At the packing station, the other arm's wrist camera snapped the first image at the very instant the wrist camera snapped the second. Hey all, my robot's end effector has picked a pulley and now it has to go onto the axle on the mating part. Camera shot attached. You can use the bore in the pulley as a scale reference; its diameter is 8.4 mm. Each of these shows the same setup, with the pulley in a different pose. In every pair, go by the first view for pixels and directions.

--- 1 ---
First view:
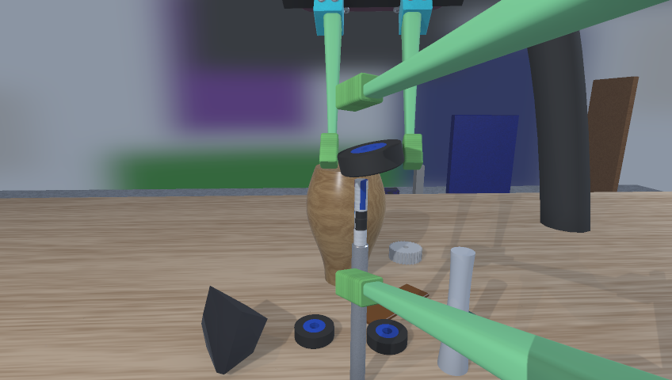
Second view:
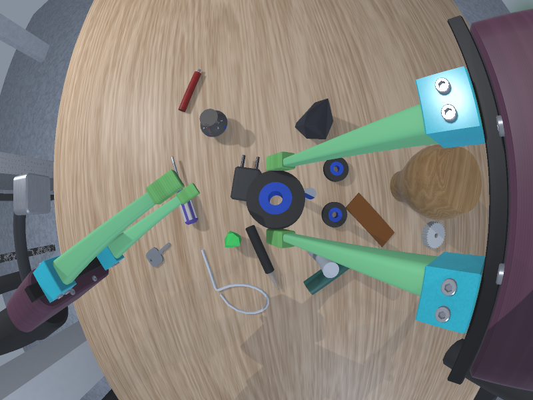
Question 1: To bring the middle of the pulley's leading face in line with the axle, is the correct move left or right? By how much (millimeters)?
left, 6.1 mm

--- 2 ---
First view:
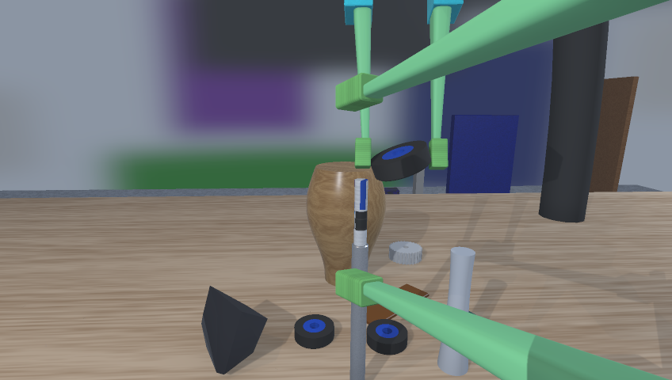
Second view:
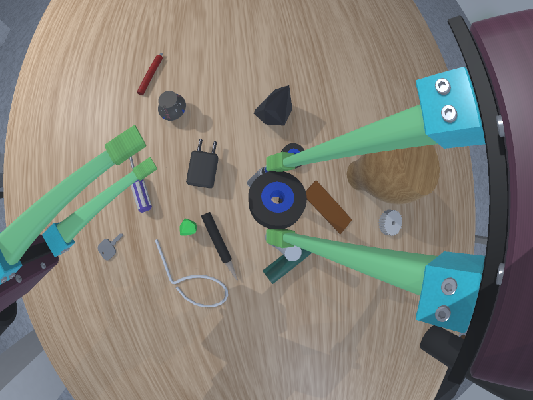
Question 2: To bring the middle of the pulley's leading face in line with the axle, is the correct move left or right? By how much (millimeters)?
left, 24.3 mm

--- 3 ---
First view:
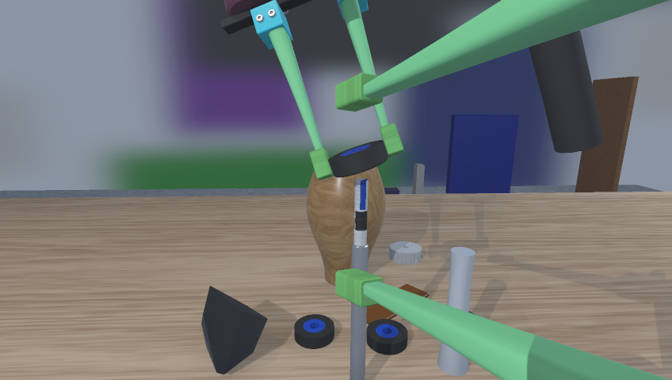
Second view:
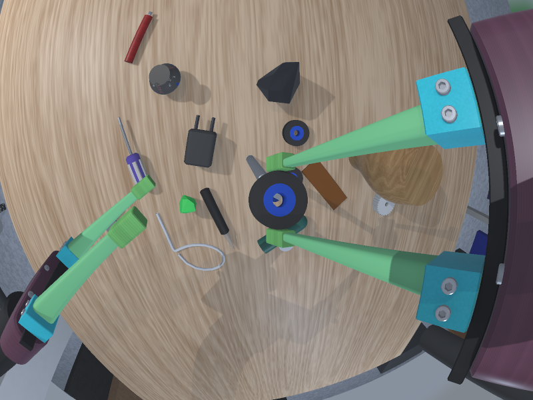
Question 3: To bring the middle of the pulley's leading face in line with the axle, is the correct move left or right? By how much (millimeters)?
right, 0.3 mm
